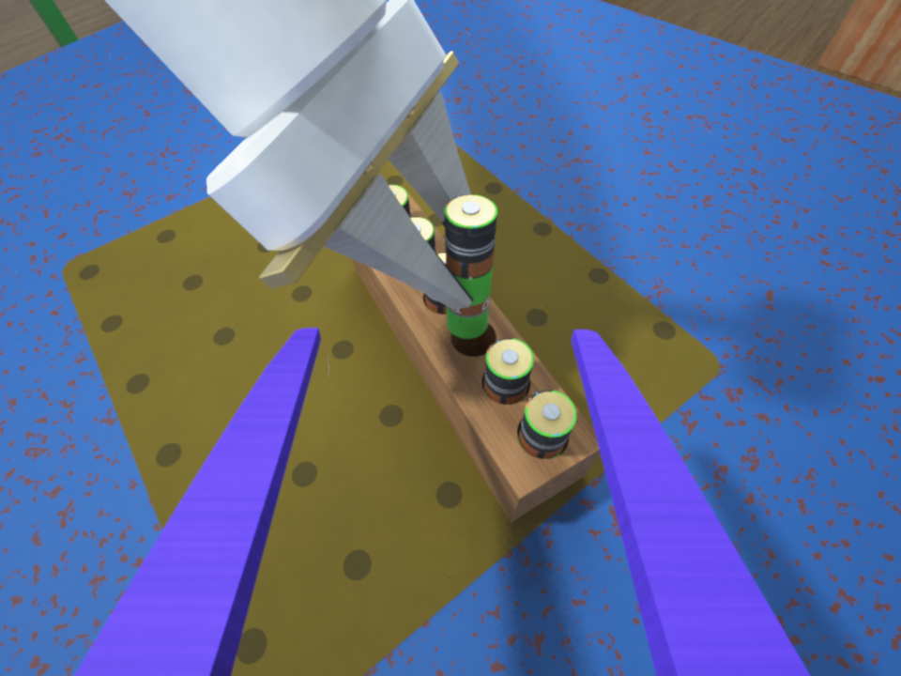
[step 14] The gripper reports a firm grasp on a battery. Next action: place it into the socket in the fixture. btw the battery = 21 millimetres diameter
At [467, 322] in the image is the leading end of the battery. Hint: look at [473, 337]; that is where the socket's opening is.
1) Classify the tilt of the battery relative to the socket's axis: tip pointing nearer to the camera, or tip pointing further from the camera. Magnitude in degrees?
5° nearer
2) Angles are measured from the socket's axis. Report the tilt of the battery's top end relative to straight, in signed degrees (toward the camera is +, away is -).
-5°
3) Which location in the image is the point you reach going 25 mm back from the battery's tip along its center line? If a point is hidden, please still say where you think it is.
[468, 288]
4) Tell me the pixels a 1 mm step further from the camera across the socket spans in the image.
1.6
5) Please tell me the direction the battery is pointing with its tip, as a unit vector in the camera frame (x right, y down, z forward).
[0.01, 0.61, 0.79]
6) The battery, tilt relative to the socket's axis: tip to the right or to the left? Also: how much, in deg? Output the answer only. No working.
1° left
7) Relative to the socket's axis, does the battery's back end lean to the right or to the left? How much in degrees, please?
1° right
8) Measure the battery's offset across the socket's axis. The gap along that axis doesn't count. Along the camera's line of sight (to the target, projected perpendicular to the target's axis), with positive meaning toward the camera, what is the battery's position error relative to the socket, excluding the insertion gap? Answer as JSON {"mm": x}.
{"mm": -4.8}
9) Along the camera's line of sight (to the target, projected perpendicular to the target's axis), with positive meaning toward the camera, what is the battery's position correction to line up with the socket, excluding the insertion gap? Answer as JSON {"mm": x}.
{"mm": 4.8}
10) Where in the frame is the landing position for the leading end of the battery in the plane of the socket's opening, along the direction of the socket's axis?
[467, 329]
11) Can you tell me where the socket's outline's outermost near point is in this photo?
[473, 356]
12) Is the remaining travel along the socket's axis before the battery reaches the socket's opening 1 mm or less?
No
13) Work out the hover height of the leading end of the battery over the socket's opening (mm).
6.0
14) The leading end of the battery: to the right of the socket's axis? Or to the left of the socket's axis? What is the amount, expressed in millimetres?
3.3 mm left
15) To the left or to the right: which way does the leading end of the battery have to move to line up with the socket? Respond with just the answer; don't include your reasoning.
Right
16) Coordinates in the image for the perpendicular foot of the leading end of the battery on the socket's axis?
[473, 330]
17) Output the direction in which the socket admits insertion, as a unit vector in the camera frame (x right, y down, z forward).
[0.03, 0.53, 0.85]
